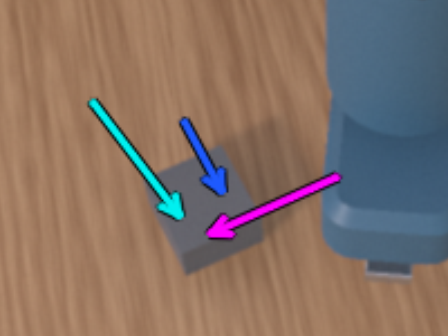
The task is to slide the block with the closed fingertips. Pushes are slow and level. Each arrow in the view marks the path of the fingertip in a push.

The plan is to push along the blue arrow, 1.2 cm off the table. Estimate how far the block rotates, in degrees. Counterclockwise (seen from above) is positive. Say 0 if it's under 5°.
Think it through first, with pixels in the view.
The push goes from [184, 121] to [221, 190].
In the view, it goes mostly down.
The center of mass is at [203, 210].
The push's line passes right of the center of mass.
Pushing down, right of the center of mass, turns it clockwise.
Answer: -35
